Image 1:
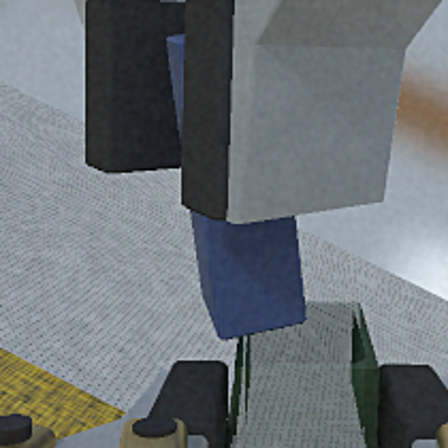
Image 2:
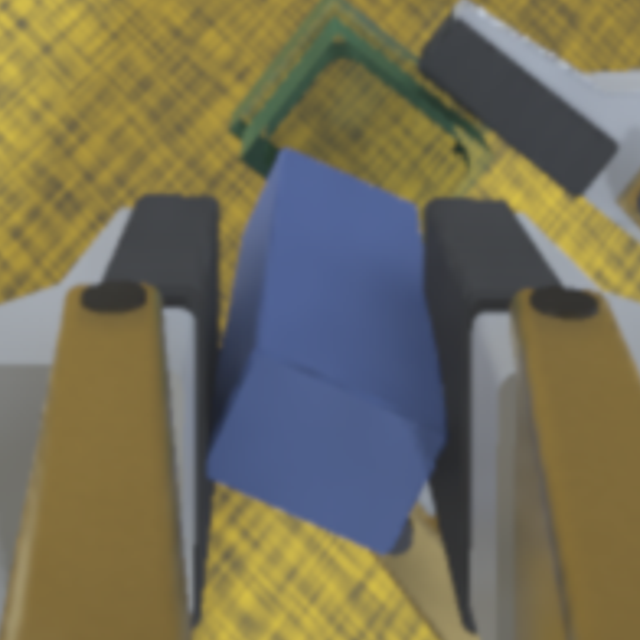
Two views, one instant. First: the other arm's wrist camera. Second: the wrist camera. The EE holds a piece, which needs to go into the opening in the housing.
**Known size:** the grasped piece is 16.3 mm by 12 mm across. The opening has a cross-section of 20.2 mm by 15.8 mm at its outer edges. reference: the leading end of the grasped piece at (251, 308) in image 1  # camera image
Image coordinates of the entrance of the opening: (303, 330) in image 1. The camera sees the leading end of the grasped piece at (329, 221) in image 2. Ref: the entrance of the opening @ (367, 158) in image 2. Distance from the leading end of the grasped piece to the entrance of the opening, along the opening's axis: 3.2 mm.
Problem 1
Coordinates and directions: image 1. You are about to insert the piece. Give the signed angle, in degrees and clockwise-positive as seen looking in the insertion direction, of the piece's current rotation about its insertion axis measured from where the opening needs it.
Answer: -14°
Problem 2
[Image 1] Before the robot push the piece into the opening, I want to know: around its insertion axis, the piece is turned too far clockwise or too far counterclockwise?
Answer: Too far counterclockwise
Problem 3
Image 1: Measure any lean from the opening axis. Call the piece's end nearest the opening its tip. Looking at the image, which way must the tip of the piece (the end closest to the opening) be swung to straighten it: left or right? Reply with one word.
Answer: left
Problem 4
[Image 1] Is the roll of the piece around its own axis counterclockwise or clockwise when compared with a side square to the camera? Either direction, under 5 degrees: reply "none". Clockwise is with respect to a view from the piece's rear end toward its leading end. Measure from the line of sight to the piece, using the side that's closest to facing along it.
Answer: counterclockwise
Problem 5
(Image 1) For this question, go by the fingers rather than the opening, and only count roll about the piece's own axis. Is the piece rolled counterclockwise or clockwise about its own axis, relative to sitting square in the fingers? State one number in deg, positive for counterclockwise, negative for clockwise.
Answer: -23
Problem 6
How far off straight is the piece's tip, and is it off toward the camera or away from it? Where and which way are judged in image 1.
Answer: 3°, away from the camera
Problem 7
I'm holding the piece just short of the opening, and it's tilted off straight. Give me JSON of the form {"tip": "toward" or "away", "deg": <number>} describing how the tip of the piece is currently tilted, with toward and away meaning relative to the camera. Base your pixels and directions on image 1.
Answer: {"tip": "away", "deg": 3}
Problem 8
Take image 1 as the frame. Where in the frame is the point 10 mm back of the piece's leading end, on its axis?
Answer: (243, 241)
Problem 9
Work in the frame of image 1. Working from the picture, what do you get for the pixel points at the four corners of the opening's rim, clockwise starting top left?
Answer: (250, 303), (352, 304), (368, 364), (244, 362)
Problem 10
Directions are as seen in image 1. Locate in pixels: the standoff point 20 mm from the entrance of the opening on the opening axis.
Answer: (307, 192)
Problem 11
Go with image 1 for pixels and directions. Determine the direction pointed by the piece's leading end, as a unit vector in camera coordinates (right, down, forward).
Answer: [0.11, 0.97, 0.21]
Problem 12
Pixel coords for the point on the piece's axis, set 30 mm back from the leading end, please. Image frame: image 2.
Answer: (324, 386)
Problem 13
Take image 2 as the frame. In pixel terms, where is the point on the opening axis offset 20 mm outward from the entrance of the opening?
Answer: (380, 218)
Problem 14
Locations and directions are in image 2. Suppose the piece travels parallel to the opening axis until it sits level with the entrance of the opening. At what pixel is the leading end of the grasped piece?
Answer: (328, 211)
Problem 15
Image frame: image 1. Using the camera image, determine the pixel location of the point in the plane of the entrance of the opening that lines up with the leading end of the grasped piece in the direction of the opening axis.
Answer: (251, 330)
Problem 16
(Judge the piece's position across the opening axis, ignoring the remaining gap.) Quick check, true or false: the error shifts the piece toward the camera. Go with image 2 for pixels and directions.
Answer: False
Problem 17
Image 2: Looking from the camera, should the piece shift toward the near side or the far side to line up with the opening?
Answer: Near side
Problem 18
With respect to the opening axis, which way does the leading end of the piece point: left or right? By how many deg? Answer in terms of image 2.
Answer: right, 3 degrees
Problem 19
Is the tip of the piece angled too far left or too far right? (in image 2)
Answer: Too far right
